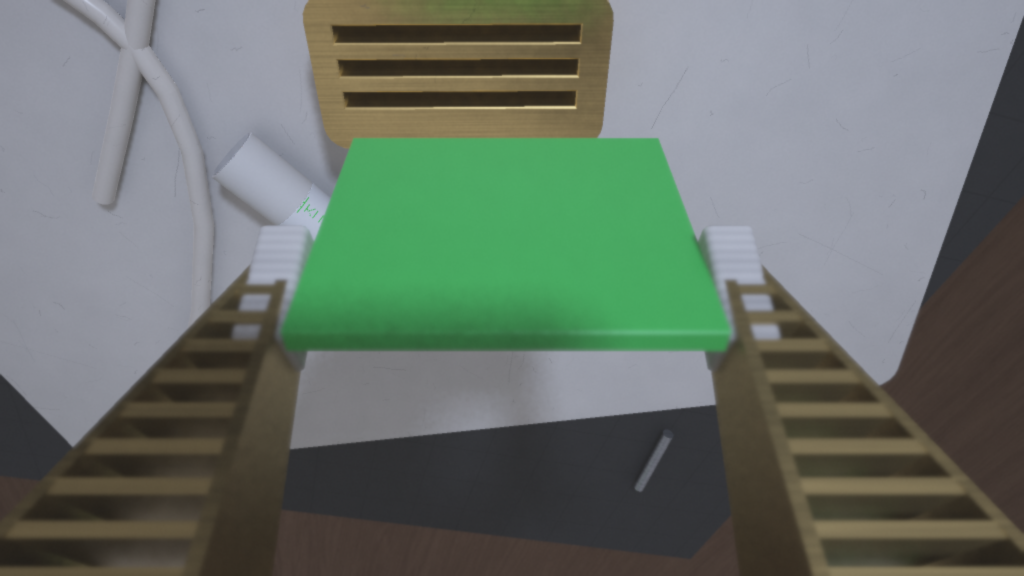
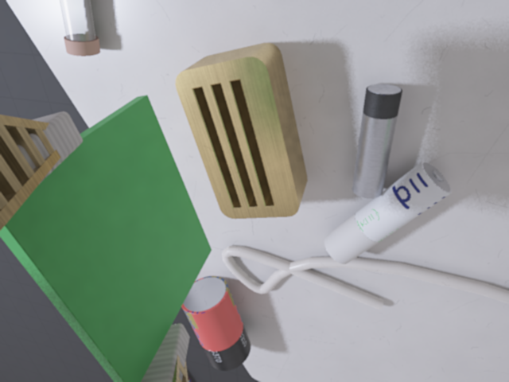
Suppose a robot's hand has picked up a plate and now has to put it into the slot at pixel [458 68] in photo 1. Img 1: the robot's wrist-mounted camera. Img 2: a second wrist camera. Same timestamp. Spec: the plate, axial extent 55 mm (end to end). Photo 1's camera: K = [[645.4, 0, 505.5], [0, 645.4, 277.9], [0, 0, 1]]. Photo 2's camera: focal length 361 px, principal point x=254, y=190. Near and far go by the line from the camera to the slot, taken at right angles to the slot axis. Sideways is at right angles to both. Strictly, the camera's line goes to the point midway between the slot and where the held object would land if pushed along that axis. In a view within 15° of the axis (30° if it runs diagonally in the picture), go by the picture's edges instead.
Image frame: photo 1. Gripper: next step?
Shift the plate 11 mm left and 3 mm to the far side. Then guide it straight in.
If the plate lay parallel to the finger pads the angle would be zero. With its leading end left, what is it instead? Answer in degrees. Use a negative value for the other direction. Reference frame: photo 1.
0
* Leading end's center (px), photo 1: x=505, y=146
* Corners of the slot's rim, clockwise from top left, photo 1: x=337, y=60, x=578, y=59, x=577, y=75, x=340, y=77
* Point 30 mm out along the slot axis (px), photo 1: x=452, y=122
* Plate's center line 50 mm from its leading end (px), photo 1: x=505, y=317
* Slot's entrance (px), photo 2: x=236, y=151
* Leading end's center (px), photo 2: x=179, y=182
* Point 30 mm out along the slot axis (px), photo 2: x=211, y=187
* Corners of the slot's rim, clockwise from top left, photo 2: x=210, y=85, x=220, y=83, x=257, y=207, x=249, y=207
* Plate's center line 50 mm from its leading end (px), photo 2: x=83, y=298
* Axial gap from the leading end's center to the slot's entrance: 45 mm
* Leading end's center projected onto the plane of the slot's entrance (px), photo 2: x=224, y=128
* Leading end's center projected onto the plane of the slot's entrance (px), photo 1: x=503, y=60
